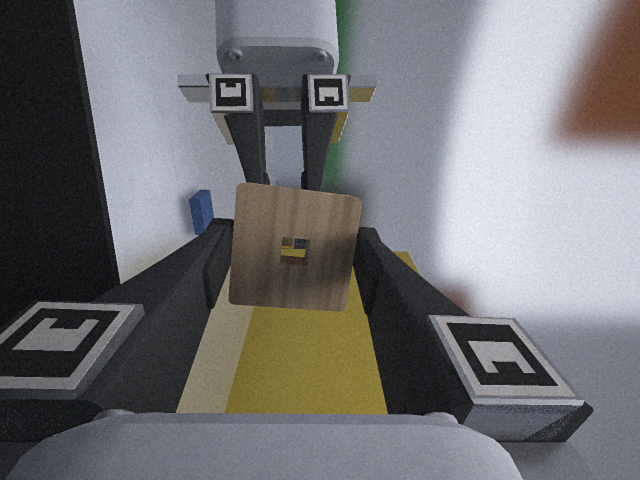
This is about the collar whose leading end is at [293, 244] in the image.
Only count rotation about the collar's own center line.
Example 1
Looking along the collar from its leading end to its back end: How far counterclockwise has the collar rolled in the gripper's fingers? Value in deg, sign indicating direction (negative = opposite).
+3.3
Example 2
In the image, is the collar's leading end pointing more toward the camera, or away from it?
away
